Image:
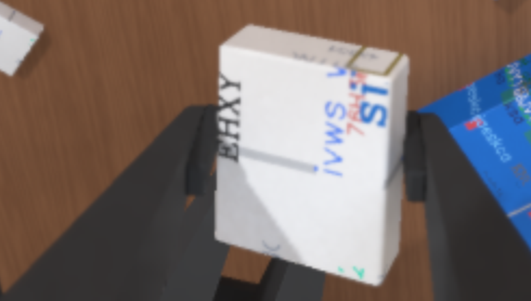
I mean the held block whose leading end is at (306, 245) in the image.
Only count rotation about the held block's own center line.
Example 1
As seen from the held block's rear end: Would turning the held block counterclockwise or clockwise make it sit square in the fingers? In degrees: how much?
21° counterclockwise
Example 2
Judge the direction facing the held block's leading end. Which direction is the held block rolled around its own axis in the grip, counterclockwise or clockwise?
Counterclockwise
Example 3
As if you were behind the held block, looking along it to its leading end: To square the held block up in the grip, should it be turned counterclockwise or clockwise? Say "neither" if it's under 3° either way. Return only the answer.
Counterclockwise
